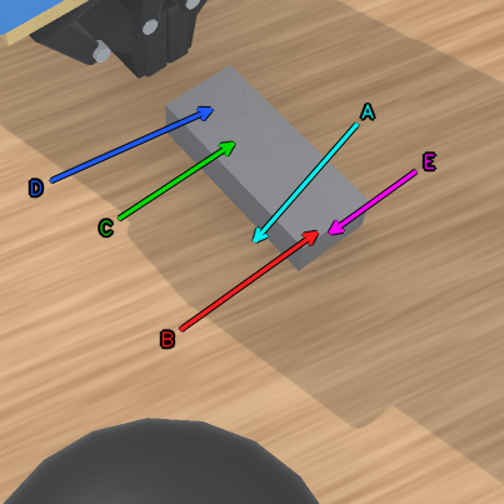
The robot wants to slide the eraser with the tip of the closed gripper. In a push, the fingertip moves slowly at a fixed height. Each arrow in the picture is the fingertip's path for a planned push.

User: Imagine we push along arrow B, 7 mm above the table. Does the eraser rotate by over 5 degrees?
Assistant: Yes.
